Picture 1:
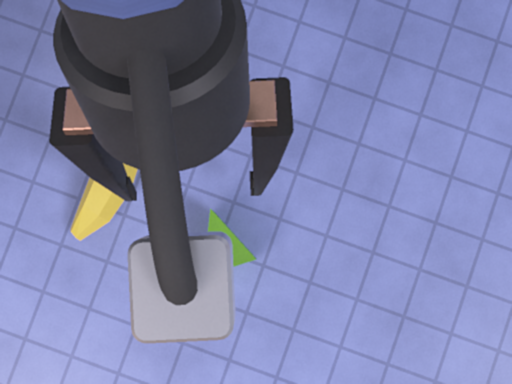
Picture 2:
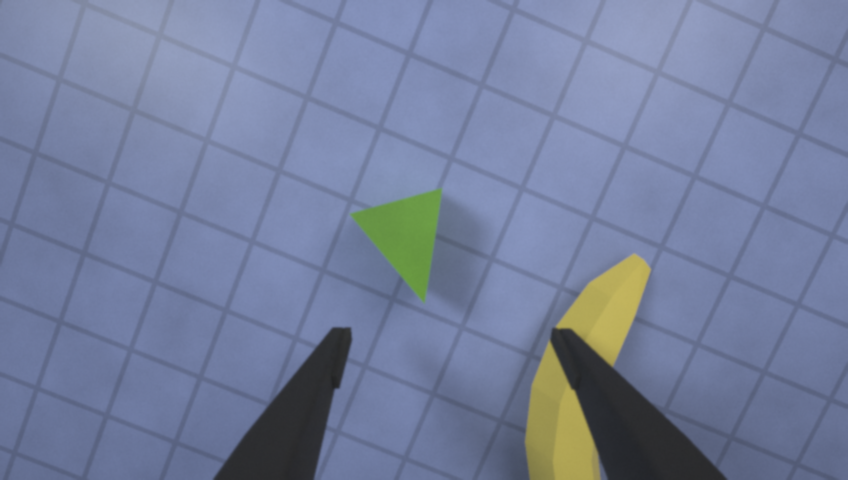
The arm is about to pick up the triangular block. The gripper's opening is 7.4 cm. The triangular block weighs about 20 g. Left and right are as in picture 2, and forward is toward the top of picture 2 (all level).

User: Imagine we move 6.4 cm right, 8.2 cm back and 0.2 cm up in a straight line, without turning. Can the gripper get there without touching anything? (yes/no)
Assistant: yes
